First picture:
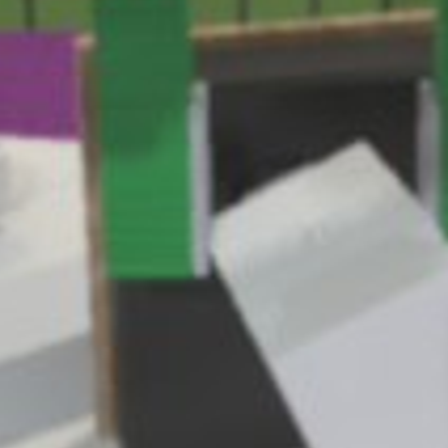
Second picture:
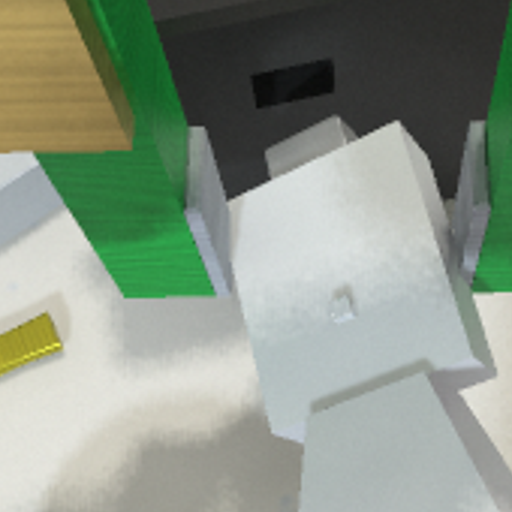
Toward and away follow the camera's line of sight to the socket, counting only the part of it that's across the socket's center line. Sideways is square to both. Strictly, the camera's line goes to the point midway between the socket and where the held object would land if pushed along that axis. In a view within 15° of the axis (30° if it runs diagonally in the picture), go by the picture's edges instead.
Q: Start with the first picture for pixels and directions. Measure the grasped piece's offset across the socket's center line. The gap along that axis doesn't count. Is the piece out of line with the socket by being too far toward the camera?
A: Yes
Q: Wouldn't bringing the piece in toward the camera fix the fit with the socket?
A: No
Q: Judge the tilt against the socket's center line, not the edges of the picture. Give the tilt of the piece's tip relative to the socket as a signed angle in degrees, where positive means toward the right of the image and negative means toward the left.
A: -2°
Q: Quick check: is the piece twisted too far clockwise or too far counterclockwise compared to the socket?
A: counterclockwise
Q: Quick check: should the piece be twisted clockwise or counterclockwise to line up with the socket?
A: clockwise
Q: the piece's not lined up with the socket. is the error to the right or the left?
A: to the right
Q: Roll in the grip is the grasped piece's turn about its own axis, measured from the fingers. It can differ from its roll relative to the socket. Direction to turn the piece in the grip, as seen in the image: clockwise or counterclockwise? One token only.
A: clockwise
